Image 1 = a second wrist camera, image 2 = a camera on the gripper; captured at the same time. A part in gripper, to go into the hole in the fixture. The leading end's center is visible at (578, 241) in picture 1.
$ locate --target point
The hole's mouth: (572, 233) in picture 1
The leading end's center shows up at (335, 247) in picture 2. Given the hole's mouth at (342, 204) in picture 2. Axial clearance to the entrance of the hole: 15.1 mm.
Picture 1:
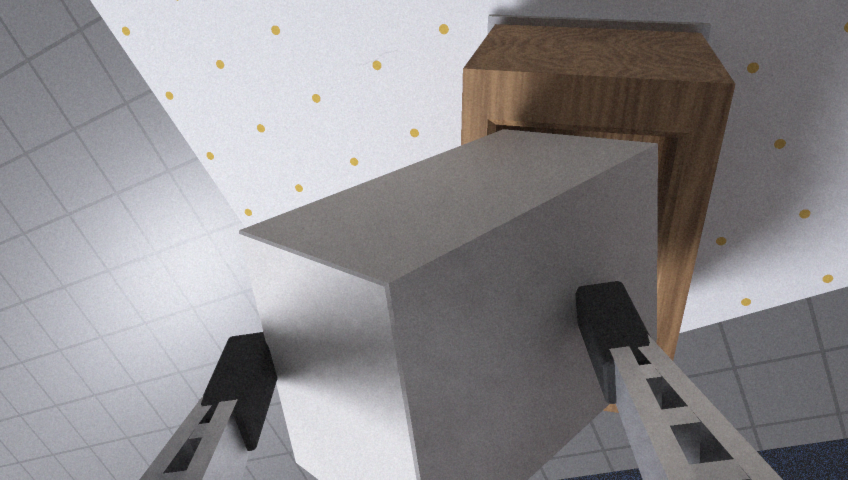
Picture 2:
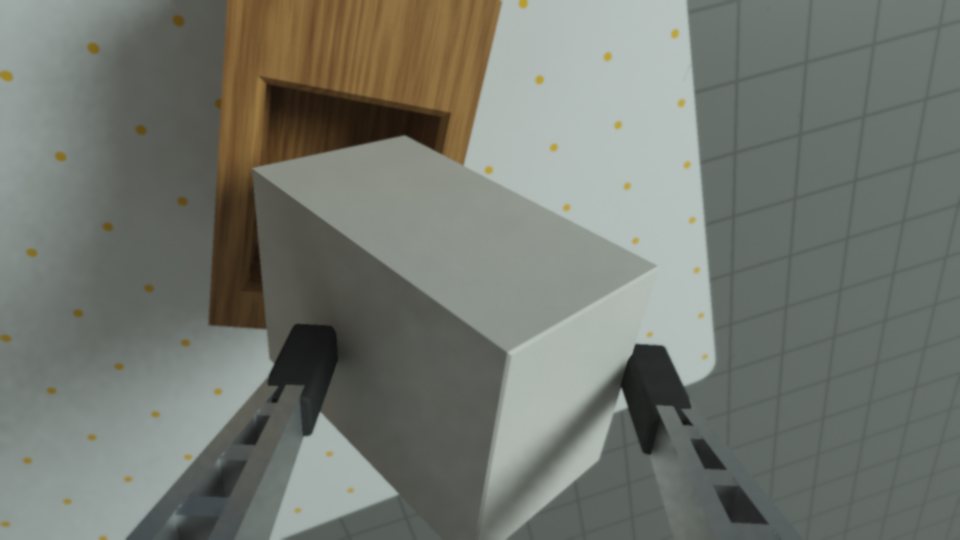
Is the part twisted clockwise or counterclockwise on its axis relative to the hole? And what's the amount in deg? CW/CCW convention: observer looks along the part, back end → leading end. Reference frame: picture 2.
counterclockwise, 10 deg
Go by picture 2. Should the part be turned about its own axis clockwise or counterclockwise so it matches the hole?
clockwise
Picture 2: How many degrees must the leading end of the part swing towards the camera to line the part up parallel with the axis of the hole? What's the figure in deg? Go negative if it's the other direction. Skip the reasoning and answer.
-7
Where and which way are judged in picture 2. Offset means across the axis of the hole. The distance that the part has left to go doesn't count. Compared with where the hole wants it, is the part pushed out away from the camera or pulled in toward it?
Pushed out
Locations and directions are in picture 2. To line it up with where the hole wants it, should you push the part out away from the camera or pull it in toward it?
Pull in
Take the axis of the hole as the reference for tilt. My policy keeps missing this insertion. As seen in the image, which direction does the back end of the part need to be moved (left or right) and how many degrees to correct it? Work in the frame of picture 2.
Left, 32 degrees
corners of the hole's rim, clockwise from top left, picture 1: (495, 126), (679, 140), (642, 330), (485, 310)
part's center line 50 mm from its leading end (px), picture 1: (437, 327)
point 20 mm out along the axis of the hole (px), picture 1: (569, 271)
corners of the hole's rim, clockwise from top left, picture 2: (265, 85), (442, 118), (403, 299), (247, 285)
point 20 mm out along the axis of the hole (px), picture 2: (345, 235)
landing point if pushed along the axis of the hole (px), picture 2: (334, 223)
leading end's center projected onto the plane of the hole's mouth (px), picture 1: (580, 214)
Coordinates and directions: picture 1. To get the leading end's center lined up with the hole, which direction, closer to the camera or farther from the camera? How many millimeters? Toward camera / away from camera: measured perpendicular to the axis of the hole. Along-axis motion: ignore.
farther, 5.9 mm
